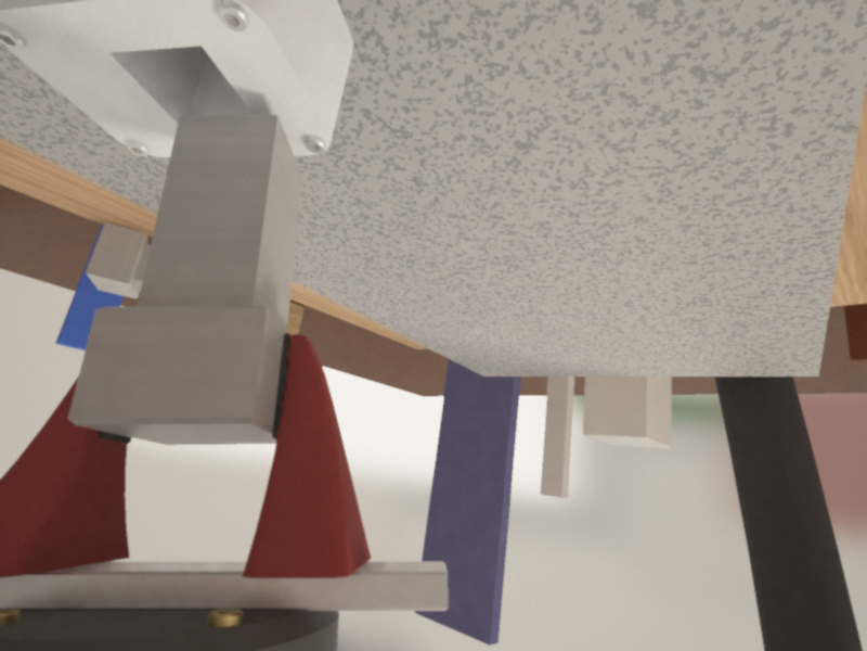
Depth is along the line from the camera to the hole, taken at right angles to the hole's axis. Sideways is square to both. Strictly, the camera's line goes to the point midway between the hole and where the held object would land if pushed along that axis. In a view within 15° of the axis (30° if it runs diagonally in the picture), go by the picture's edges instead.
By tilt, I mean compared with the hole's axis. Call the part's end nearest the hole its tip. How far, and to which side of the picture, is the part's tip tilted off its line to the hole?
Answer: 5° to the left

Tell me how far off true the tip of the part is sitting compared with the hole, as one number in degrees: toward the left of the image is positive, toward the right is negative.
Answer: 5°

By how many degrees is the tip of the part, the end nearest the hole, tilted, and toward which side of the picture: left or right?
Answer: 5° to the left

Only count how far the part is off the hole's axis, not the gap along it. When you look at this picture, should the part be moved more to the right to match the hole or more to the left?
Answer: left

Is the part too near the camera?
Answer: No

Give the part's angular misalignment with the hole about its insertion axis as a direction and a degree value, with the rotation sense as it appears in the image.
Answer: clockwise 11 deg

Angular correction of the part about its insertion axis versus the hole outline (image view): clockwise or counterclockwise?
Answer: counterclockwise

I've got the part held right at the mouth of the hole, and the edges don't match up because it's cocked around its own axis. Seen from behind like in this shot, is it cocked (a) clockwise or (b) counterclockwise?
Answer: a

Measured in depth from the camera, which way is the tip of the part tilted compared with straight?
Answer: Away from the camera

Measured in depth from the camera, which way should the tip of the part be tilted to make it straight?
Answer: Toward the camera

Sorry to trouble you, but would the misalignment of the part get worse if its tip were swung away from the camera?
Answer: Yes
